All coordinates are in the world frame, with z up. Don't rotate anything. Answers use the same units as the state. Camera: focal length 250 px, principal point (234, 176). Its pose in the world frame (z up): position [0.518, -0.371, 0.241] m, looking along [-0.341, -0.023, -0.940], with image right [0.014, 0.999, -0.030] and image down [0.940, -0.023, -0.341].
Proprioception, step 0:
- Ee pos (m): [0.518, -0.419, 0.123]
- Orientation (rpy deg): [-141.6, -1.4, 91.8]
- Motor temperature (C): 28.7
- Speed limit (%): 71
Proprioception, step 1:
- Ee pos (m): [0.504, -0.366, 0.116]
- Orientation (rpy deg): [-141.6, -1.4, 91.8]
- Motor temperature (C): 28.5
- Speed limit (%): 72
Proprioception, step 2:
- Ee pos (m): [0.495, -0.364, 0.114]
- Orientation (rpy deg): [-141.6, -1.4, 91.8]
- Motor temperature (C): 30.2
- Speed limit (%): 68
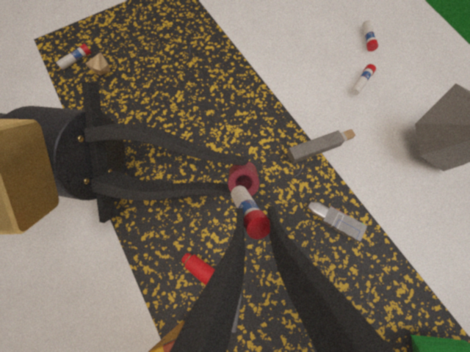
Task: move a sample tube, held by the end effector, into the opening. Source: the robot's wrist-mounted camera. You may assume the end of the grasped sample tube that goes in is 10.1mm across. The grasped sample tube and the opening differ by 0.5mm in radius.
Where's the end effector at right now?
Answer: [0.495, -0.364, 0.114]
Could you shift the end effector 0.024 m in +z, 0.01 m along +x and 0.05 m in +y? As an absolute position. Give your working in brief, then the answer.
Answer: Now at [0.495, -0.364, 0.114]
Move by [0.010, 0.050, 0.024]
x: 0.495 + 0.010 = 0.505
y: -0.364 + 0.050 = -0.314
z: 0.114 + 0.024 = 0.138
=> [0.505, -0.314, 0.138]
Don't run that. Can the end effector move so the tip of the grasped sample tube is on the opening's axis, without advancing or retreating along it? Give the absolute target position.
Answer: [0.494, -0.361, 0.115]
